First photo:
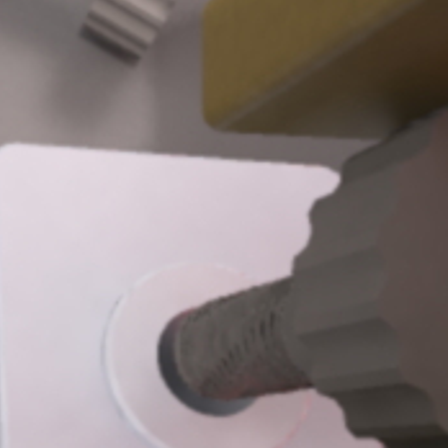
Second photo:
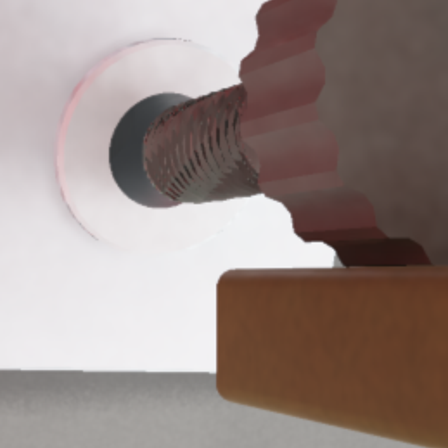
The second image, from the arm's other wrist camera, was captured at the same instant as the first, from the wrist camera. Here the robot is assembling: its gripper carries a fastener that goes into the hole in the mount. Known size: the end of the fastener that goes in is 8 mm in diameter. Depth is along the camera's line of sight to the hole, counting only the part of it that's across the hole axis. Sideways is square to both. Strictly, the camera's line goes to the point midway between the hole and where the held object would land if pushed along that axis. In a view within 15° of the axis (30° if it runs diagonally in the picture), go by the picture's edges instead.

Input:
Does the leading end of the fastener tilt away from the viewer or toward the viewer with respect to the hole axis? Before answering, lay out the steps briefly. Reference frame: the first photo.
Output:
Leading end at [219, 350]
20 mm back along its center line: [363, 318]
If it were straight, that would be at [359, 237]
The difference has a component of 42.7 px toward the viewer
At about 13.54 px/mm, that's 42.7 / 13.54 = 3.2 mm
Its tail end leans asin(3.2 / 20) = 9° that way, so its leading end points away from the viewer
Answer: away
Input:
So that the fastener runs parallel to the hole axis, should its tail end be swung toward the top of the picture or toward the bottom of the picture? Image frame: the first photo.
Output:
up
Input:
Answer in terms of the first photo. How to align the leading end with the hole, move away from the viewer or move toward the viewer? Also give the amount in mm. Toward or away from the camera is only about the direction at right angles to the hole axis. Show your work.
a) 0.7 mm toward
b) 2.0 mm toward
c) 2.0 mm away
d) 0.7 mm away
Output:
The first photo: leading end at [219, 350], hole at [212, 361]
The second photo: leading end at [187, 154], hole at [164, 151]
Let g be the gap along the axis, d the offset away from the first photo's camera, and s the offset downward in the first photo
s ≈ -0.3 mm
In the first photo it looks 0.9 mm out along the axis: 0.53 g + 0.85 d = 0.9
In the second photo it looks 1.7 mm out along the axis: 0.4 g - 0.5 d - 0.77 s = 1.7
Solving: g = 2.8 mm, d = -0.7 mm
Answer: d
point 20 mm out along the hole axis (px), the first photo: [345, 254]
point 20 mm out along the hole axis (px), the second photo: [279, 199]
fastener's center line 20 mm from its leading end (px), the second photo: [319, 121]
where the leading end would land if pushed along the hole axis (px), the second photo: [173, 148]
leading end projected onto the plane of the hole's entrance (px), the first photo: [203, 363]
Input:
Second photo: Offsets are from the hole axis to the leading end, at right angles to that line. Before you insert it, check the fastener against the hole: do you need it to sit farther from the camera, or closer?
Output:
Closer
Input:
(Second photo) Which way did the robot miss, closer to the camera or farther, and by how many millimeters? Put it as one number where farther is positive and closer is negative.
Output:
+0.6 mm
